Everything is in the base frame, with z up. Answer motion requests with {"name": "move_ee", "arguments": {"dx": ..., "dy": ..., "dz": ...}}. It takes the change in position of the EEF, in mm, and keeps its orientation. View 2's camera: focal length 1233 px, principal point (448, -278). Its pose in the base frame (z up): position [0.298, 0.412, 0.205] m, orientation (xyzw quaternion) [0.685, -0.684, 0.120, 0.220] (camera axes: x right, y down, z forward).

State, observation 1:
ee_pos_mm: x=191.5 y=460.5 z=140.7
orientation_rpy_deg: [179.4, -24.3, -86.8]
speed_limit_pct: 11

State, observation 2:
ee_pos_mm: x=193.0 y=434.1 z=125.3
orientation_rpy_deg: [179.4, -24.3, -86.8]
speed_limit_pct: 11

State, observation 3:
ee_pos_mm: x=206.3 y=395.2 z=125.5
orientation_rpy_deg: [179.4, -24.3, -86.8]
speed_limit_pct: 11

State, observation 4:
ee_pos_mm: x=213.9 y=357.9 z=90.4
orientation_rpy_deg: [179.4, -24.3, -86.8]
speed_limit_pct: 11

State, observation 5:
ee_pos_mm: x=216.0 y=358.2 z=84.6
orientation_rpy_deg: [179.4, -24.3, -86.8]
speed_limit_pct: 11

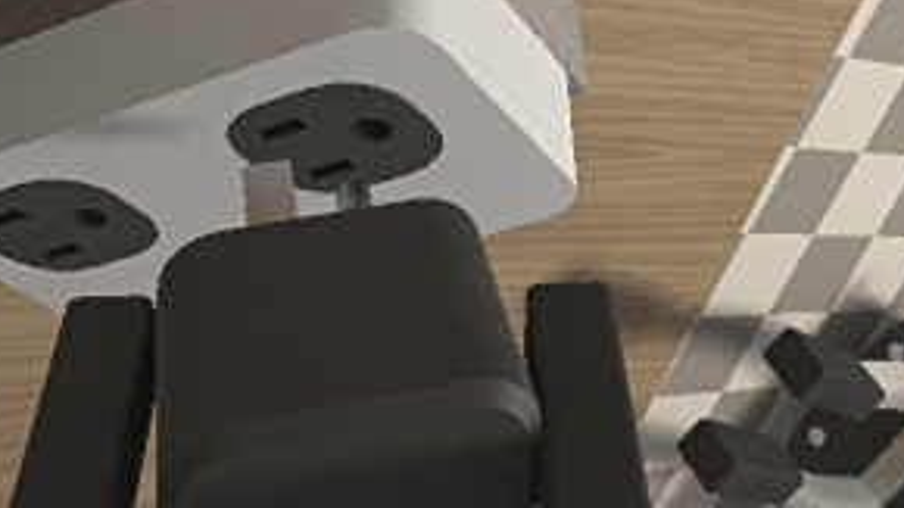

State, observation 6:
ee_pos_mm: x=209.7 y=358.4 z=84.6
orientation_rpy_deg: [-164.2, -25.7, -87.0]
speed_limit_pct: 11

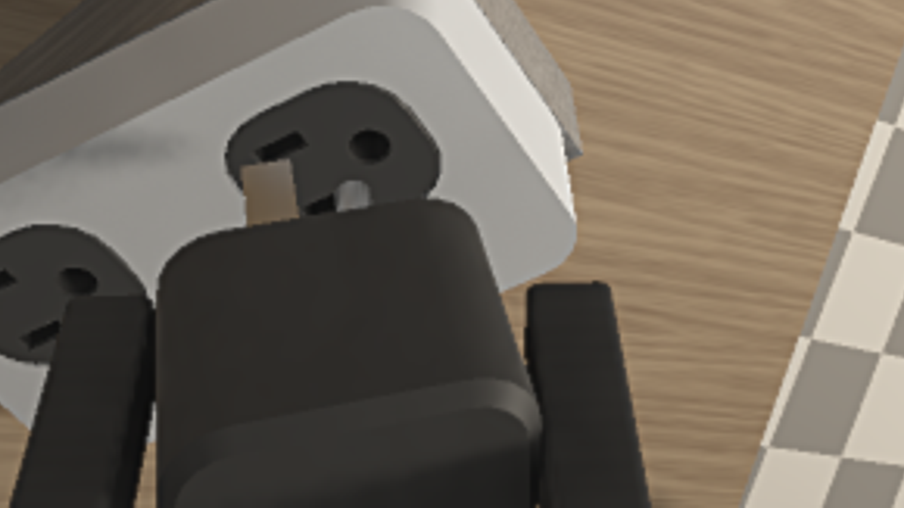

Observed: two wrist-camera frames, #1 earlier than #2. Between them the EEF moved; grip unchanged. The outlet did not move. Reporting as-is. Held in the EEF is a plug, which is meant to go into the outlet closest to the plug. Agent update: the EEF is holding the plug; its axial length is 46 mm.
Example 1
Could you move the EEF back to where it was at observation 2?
{"name": "move_ee", "arguments": {"dx": -16.7, "dy": 75.7, "dz": 40.7}}

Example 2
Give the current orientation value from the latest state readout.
[-164.2, -25.7, -87.0]

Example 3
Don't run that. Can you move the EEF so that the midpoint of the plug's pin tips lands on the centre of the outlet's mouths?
{"name": "move_ee", "arguments": {"dx": -1.2, "dy": -7.7, "dz": -9.7}}
